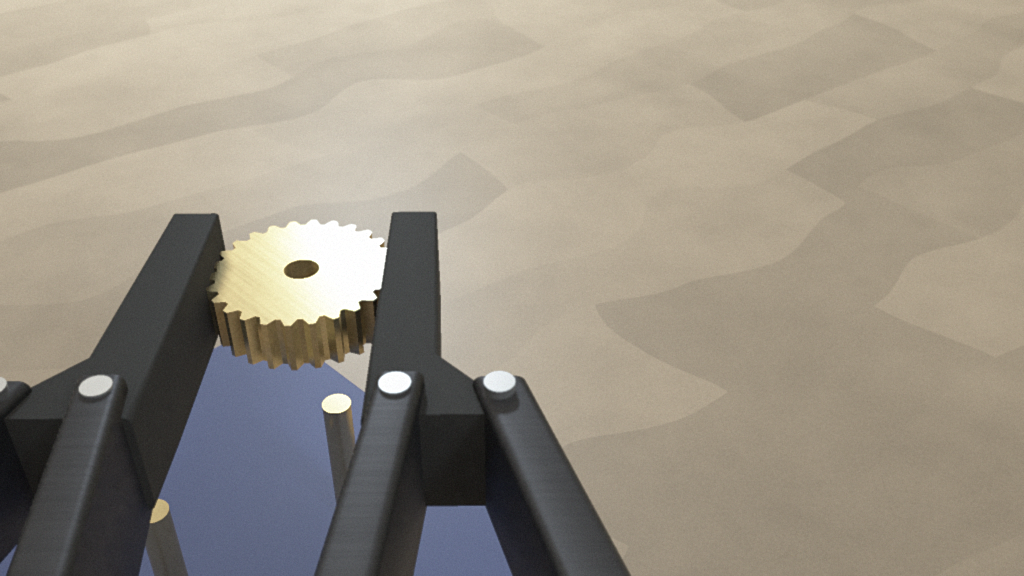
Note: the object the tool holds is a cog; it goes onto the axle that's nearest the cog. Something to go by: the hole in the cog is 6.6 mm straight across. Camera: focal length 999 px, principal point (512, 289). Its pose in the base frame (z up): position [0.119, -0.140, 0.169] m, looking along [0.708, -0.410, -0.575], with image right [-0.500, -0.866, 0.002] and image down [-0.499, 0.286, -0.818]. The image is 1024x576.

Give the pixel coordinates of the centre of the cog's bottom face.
(307, 312)
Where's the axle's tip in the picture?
(336, 403)
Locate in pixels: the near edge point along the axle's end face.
(337, 412)
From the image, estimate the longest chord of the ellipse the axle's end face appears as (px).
29
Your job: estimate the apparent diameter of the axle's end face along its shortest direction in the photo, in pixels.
19
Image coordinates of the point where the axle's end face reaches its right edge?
(350, 401)
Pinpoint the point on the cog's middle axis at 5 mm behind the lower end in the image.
(304, 290)
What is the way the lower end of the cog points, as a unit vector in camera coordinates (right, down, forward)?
[0.00, 0.82, 0.58]
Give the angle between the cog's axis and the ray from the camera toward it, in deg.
54
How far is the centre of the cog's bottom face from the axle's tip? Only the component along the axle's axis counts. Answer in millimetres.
22 mm
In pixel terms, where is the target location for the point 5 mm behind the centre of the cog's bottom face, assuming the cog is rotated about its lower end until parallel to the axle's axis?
(304, 290)
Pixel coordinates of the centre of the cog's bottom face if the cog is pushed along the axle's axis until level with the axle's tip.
(320, 398)
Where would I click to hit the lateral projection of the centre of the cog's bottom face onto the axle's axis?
(325, 317)
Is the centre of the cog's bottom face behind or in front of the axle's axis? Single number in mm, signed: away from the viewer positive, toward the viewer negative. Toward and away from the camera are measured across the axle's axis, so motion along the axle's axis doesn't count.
+2
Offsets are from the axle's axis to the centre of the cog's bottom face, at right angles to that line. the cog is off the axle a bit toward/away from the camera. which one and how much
away, 2 mm
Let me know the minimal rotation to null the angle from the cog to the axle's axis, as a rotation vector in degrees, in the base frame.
[0, 0, 0]
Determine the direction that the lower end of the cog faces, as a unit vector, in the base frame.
[0.00, 0.00, -1.00]
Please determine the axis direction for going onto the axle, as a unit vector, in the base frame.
[0.00, 0.00, -1.00]
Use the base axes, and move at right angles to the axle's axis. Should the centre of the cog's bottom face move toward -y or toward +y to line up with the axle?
-y
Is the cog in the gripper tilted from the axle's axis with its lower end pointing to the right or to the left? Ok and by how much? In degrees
0°
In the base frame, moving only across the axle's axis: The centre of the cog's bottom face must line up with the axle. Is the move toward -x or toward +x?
-x
